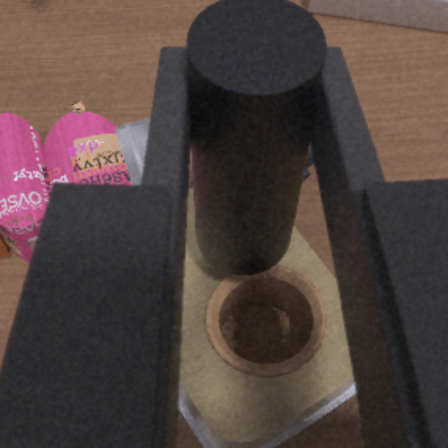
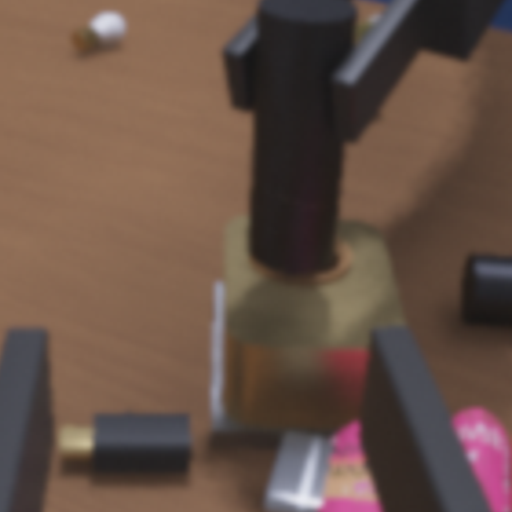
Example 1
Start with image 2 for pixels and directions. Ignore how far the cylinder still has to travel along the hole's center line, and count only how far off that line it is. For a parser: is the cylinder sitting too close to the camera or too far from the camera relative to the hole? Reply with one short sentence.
It is too close to the camera.
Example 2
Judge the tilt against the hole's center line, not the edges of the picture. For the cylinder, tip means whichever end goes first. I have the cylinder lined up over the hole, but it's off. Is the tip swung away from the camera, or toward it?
Away from the camera.
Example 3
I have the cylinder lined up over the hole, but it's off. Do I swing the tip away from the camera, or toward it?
Toward the camera.
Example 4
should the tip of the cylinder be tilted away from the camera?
no
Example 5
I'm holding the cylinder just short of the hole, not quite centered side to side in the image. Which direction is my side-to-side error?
Leftward.
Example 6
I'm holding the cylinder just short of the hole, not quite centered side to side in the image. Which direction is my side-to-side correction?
Rightward.
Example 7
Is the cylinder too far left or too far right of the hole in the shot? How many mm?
Left, 2.7 mm
